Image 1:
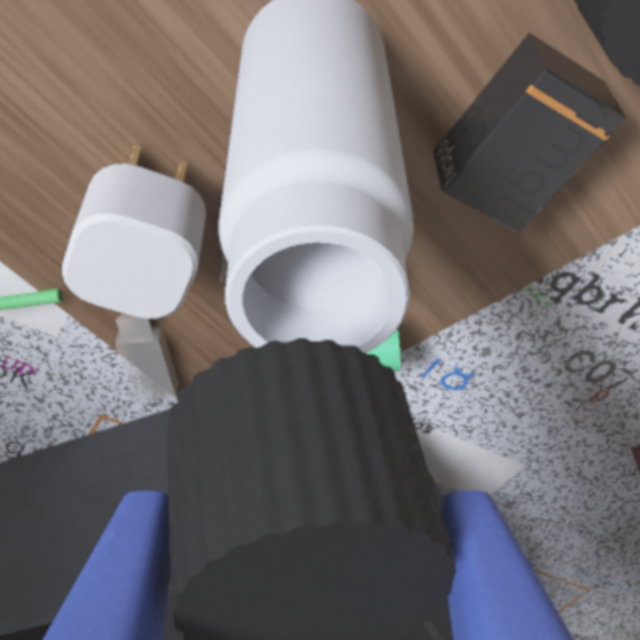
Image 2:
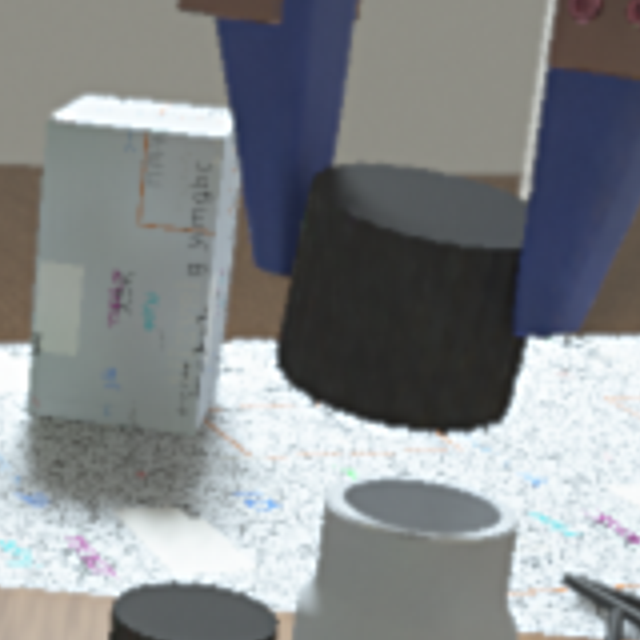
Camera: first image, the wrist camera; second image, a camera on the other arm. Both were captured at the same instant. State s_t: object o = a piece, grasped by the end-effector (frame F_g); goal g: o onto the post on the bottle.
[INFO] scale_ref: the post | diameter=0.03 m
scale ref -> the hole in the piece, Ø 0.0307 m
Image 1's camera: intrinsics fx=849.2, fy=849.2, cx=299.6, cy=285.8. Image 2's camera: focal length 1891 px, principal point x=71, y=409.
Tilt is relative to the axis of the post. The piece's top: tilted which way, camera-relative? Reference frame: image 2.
Toward the camera.
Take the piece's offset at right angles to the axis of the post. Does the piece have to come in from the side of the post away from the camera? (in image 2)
No
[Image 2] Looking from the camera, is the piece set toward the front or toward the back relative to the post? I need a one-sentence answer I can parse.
It is set toward the front.
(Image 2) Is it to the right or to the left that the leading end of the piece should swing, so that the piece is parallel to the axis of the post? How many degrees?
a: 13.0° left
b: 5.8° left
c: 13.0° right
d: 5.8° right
d
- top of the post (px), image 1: x=317, y=302
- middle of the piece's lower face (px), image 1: x=288, y=421
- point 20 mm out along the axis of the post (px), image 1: x=318, y=392
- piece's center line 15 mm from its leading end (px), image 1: x=302, y=508
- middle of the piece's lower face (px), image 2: x=391, y=381
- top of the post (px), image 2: x=421, y=505
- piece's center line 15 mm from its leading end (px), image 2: x=413, y=290
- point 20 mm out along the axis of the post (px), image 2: x=438, y=381
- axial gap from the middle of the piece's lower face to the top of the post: 19.9 mm
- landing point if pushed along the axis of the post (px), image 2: x=374, y=505
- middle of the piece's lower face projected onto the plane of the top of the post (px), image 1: x=289, y=331
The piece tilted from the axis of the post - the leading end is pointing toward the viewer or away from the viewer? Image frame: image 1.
toward
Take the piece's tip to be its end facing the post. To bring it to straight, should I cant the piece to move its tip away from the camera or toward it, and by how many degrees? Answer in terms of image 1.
Tip away from the camera, 2.9°
